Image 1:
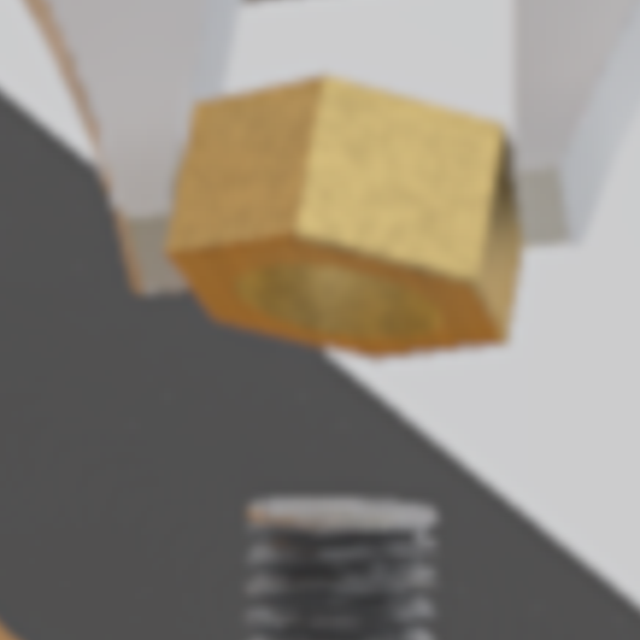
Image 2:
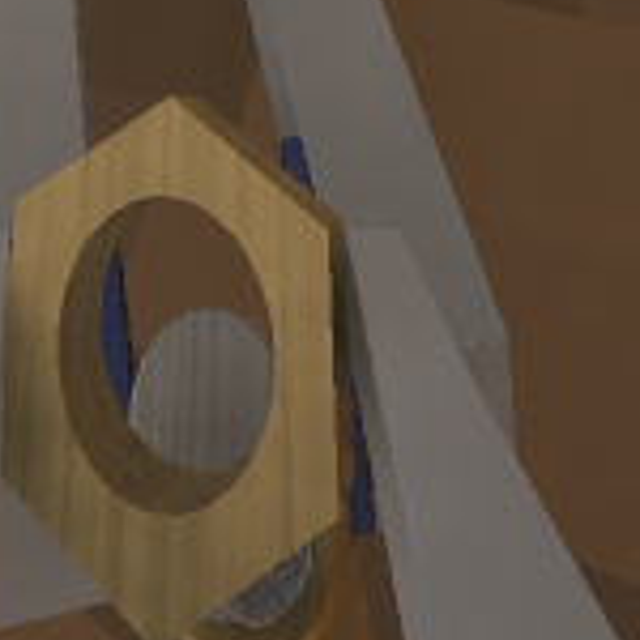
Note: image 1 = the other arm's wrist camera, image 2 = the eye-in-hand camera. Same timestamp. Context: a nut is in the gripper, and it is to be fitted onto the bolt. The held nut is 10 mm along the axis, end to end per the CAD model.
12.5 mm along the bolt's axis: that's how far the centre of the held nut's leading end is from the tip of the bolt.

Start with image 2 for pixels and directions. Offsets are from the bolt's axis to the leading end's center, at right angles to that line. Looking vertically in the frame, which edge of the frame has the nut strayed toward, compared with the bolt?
The top edge

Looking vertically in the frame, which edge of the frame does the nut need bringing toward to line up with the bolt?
The bottom edge

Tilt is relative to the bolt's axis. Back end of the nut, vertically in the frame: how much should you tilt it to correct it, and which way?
20°, up

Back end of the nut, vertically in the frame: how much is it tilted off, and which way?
20°, down

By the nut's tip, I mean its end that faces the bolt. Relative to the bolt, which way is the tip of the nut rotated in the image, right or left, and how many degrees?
Right, 5 degrees

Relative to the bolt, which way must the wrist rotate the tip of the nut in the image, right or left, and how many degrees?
Left, 5 degrees
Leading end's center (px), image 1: (338, 303)
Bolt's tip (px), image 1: (342, 507)
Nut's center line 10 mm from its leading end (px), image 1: (365, 150)
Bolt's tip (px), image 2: (212, 421)
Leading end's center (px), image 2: (196, 321)
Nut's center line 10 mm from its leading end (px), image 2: (164, 345)
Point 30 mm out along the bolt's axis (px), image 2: (152, 246)
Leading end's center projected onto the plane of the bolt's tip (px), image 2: (218, 388)
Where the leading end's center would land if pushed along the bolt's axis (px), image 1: (331, 508)
